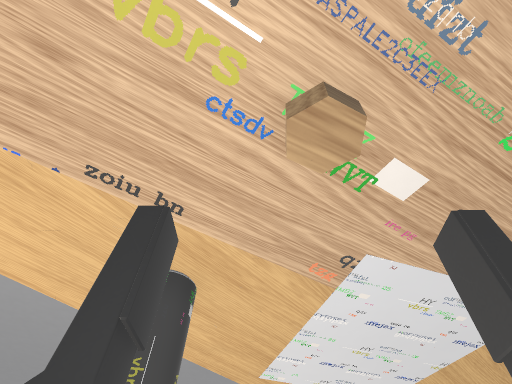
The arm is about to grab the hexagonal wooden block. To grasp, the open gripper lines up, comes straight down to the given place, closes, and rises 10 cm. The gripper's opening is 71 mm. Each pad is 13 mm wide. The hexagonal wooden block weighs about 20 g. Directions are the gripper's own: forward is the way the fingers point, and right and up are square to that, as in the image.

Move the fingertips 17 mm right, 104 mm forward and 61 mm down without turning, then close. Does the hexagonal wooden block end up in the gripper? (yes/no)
no

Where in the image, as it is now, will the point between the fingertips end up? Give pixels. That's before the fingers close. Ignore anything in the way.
(310, 177)

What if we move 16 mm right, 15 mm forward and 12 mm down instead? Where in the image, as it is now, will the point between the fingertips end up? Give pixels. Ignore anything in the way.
(348, 219)

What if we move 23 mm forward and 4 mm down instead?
(298, 184)

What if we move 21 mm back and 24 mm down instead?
(304, 346)

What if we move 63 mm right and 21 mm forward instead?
(502, 180)
